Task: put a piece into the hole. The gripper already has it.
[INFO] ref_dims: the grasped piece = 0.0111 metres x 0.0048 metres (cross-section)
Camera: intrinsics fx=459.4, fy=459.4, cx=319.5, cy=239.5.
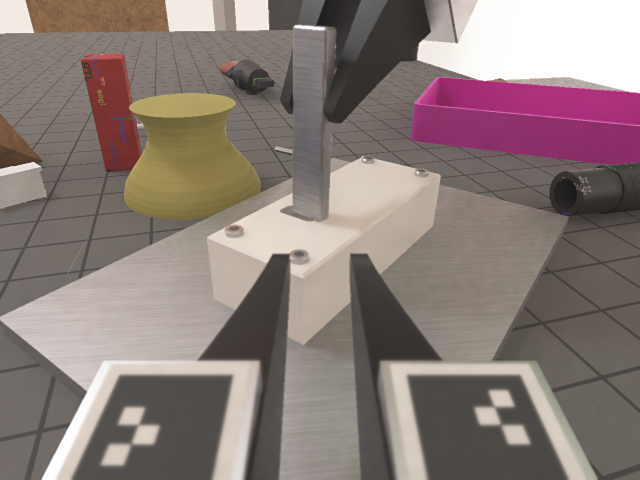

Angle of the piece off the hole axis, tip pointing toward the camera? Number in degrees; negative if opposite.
1

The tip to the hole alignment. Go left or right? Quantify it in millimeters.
left, 3 mm

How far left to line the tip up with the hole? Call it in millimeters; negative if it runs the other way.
3

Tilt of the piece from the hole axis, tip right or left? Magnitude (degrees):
left, 1°

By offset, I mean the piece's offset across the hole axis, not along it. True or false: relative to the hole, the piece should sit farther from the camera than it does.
True

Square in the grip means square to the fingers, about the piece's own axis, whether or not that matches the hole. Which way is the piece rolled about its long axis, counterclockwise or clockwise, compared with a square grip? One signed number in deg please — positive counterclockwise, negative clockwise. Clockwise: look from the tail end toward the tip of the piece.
-2
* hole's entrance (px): (300, 212)
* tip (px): (310, 215)
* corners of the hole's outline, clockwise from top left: (277, 211), (290, 204), (322, 214), (310, 222)
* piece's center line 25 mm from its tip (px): (312, 134)
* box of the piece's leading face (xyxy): [293, 209, 327, 222]
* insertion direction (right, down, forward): [-0.02, 0.87, 0.49]
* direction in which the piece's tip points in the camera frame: [-0.03, 0.88, 0.47]

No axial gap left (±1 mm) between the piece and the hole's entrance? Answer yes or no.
yes
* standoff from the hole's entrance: 0 mm
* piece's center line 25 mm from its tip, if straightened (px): (310, 134)
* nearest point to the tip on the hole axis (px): (300, 212)
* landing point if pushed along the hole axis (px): (310, 216)
